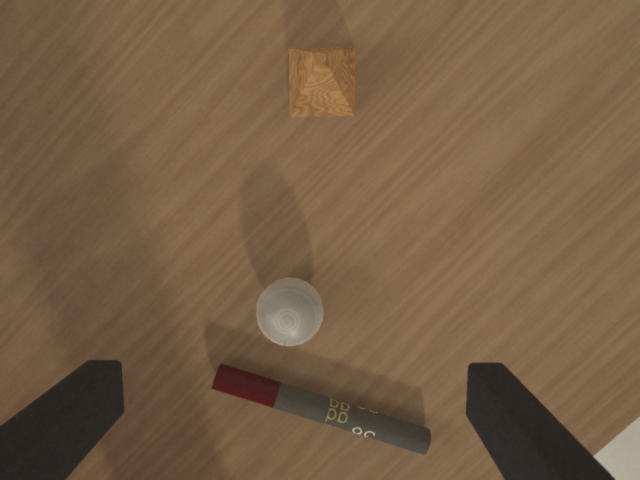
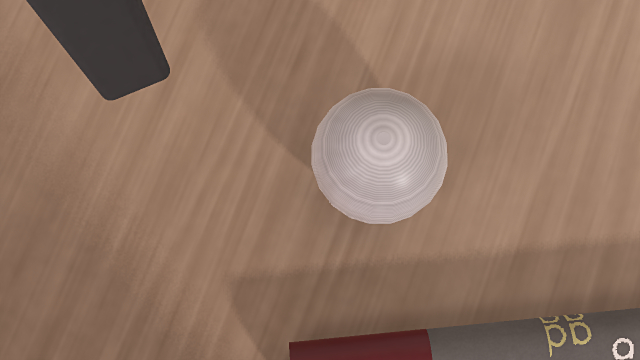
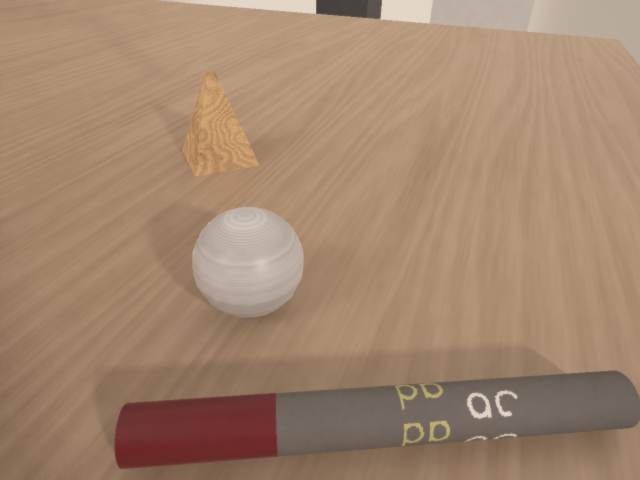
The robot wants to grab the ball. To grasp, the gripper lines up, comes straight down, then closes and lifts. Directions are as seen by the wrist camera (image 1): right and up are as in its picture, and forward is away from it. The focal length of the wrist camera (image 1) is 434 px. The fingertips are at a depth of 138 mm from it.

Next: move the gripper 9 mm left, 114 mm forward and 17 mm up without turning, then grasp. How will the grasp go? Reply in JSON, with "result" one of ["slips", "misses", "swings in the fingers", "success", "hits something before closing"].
{"result": "success"}

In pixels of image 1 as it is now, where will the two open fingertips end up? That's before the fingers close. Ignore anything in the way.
(197, 292) and (385, 293)
